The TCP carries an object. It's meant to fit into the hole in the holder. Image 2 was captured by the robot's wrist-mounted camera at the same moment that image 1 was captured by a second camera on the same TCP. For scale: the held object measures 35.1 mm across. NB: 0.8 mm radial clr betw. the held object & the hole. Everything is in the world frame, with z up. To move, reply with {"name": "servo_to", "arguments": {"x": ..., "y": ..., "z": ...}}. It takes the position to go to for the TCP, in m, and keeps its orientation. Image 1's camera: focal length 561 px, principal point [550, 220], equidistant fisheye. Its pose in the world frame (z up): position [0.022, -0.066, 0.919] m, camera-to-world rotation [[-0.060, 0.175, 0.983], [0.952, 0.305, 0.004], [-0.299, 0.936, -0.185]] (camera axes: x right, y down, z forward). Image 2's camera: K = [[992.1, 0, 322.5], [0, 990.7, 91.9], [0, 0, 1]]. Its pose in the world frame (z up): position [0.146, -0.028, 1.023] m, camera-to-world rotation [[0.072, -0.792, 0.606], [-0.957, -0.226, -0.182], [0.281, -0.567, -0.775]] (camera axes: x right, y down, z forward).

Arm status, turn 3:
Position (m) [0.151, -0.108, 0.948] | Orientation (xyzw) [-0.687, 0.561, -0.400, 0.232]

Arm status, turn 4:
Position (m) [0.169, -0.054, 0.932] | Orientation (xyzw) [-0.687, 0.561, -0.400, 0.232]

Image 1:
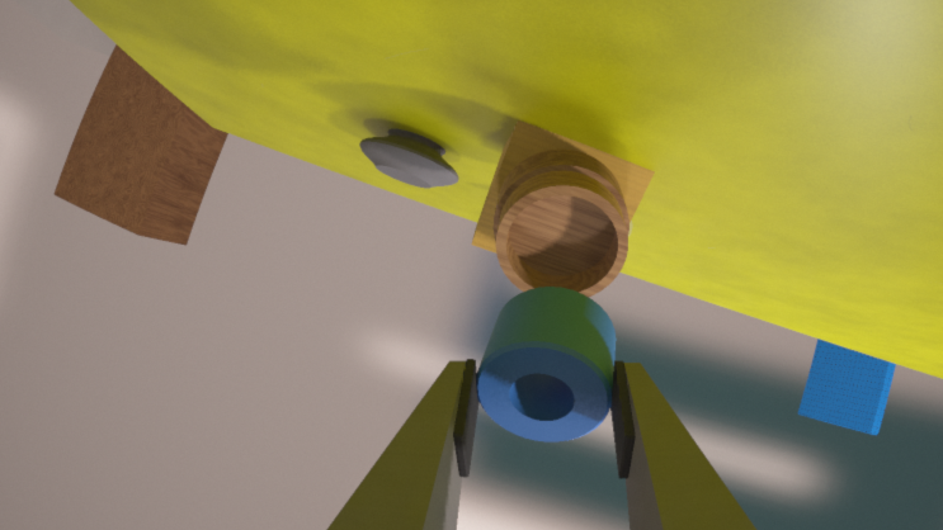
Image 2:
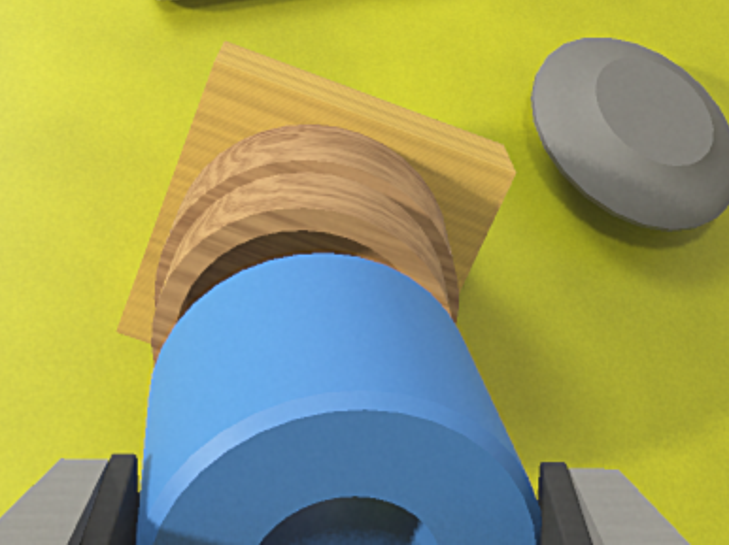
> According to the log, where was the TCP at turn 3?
[0.151, -0.108, 0.948]
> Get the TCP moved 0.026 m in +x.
{"name": "servo_to", "arguments": {"x": 0.195, "y": -0.054, "z": 0.932}}
